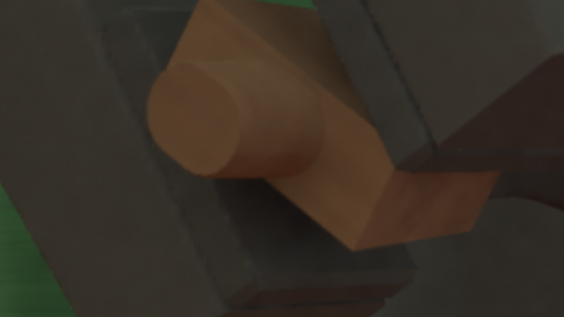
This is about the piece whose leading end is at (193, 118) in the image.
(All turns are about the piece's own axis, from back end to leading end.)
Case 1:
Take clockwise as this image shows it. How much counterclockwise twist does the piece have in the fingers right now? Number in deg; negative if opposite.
26
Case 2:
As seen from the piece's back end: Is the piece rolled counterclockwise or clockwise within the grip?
clockwise
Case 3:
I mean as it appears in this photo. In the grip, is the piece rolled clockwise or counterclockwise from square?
counterclockwise
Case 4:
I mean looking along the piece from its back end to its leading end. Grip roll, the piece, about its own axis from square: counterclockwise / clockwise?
clockwise
